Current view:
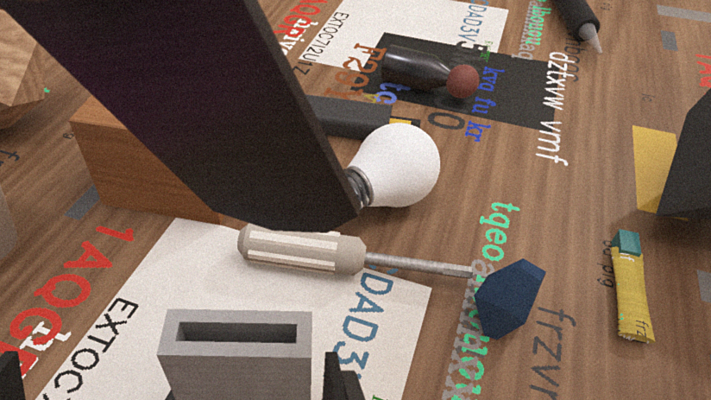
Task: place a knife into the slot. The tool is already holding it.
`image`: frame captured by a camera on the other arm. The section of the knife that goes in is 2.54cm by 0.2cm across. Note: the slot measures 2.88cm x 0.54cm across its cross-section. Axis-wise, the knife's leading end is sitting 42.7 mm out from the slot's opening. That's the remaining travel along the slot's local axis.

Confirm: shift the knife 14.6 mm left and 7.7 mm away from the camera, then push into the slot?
Not yet. Swing the knife's tail end 21° right and 13° away from the camera, pivoting on its lower end. Roll it 13° counterclockwise, as seen from its tail end. Then make that move, and guide it straight in.
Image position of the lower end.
(299, 229)
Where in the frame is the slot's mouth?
(236, 332)
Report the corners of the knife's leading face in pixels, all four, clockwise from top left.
(273, 225), (328, 227), (326, 233), (272, 230)
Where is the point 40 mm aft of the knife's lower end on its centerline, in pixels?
(173, 68)
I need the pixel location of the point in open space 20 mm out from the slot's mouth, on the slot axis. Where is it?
(227, 282)
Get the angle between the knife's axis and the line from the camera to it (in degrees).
33°
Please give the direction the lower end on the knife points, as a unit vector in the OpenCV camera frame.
[0.32, 0.43, 0.85]
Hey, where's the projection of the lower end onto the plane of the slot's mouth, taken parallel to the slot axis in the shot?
(301, 352)
